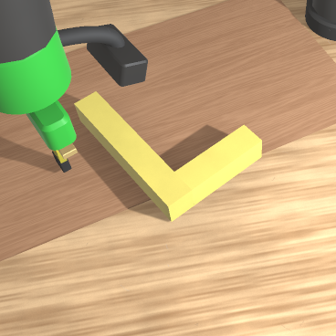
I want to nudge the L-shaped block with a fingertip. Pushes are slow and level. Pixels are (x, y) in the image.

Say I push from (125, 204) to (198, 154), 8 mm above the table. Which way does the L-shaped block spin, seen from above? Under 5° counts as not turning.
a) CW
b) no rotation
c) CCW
c
